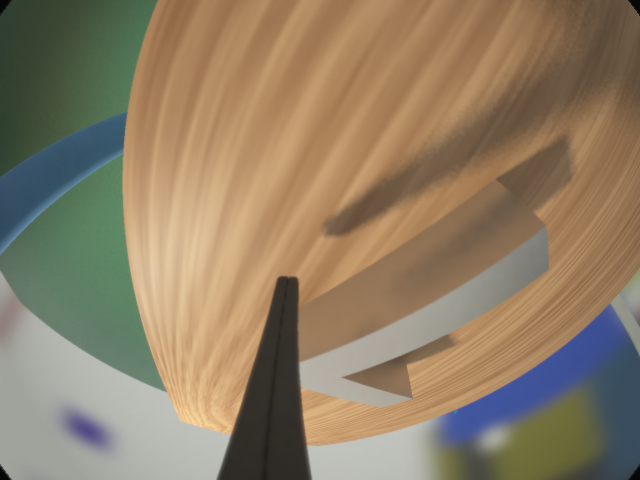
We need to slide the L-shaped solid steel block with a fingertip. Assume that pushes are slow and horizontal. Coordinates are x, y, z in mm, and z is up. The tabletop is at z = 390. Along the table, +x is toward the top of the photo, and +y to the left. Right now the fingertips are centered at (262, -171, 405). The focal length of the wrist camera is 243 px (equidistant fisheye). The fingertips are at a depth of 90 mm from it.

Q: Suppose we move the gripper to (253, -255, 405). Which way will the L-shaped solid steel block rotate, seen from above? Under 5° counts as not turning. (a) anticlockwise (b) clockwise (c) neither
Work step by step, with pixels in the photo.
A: The push goes from (288, 281) to (476, 289).
In the photo, it goes mostly right.
The center of mass is at (377, 343).
The push's line passes above the center of mass.
Pushing right, above the center of mass, turns it clockwise.
Answer: b
